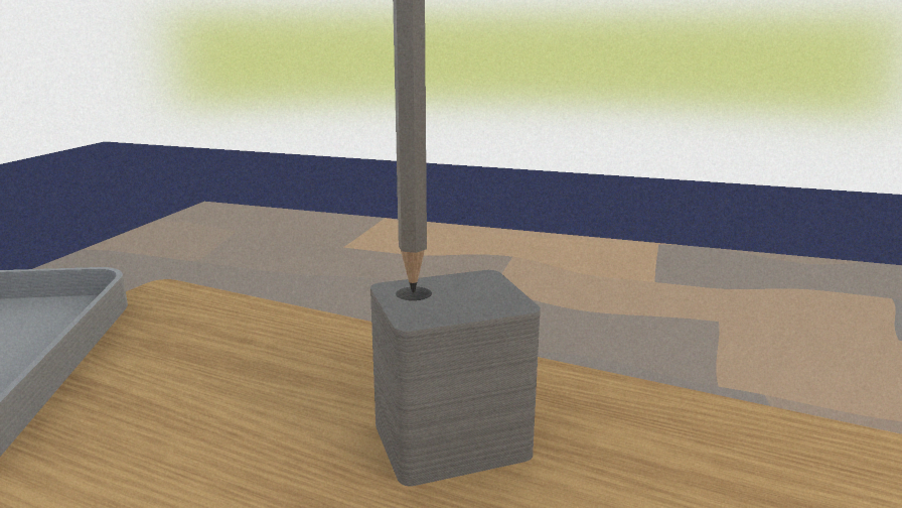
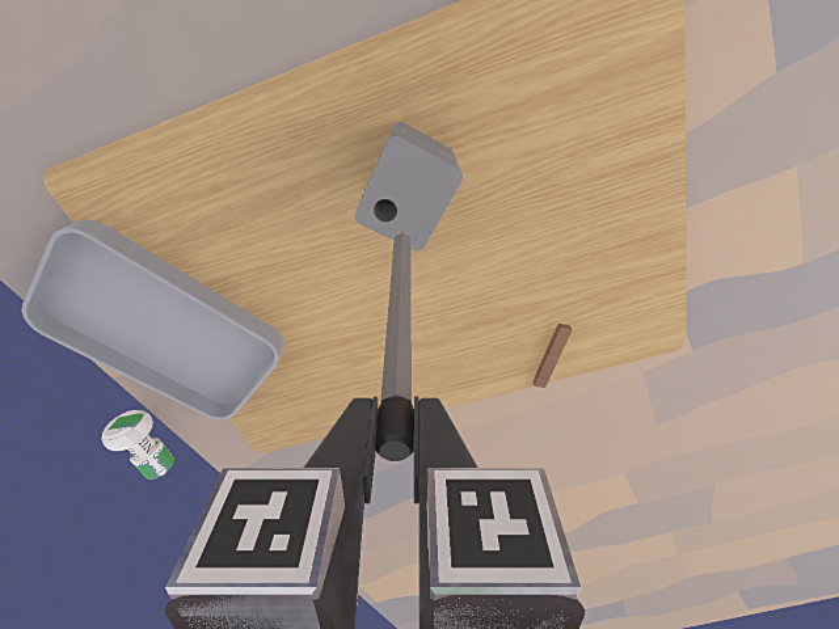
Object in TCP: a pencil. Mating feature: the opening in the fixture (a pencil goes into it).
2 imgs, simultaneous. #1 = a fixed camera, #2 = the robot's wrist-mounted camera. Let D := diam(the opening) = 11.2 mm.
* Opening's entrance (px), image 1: (413, 293)
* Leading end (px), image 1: (413, 292)
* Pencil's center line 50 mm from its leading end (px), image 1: (410, 118)
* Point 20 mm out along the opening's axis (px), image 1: (412, 231)
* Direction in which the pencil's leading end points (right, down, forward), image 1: [0.00, 0.94, 0.34]
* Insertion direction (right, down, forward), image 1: [0.00, 0.95, 0.33]
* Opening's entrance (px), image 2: (385, 210)
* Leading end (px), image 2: (402, 230)
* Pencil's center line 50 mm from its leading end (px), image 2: (401, 279)
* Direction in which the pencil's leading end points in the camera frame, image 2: [-0.02, -0.52, 0.85]
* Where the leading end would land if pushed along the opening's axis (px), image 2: (403, 226)
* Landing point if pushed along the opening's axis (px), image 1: (413, 308)

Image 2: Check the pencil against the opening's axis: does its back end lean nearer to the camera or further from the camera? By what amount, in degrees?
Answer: Further, 0.5°

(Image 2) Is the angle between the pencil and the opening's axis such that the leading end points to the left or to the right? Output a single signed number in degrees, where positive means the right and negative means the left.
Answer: -0.8

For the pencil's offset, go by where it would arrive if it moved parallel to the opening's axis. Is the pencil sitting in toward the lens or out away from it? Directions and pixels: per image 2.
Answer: out

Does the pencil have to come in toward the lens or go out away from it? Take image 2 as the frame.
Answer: in

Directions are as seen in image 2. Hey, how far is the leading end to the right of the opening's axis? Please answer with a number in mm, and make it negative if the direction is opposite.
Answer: 9

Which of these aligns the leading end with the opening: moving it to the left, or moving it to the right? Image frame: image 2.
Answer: Left

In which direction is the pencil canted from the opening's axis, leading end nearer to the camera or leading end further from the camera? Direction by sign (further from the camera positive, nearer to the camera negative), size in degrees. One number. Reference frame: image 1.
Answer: 1.0
